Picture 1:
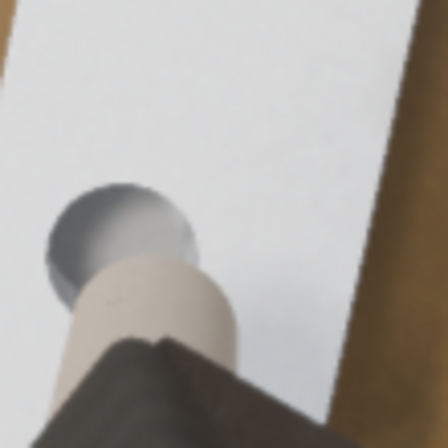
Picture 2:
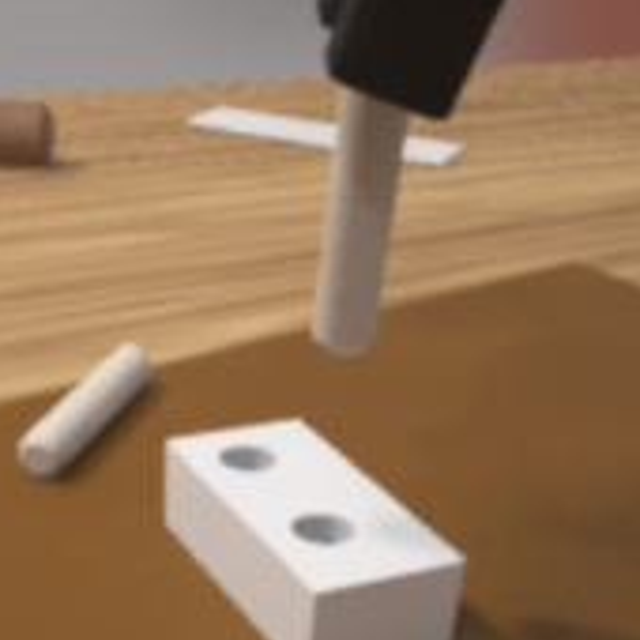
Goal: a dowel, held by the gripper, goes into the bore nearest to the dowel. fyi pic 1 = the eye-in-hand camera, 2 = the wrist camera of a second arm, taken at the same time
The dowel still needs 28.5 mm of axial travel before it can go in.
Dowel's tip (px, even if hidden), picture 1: (154, 325)
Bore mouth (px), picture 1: (121, 258)
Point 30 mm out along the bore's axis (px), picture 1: (143, 346)
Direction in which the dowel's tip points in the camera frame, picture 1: [0.24, -0.23, 0.94]
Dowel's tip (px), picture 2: (342, 342)
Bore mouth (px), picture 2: (323, 528)
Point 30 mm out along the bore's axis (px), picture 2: (343, 334)
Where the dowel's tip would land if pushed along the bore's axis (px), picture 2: (322, 525)
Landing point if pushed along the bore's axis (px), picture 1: (131, 245)

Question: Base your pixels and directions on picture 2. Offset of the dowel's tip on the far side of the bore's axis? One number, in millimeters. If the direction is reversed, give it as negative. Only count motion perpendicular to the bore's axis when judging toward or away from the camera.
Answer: 1.1

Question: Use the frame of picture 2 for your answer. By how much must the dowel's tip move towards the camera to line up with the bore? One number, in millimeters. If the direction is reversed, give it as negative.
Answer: 1.1

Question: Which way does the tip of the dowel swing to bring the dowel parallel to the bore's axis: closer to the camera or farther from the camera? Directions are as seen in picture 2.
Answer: Closer

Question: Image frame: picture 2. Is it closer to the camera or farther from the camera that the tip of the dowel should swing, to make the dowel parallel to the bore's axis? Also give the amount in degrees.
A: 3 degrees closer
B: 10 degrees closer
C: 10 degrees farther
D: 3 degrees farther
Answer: B
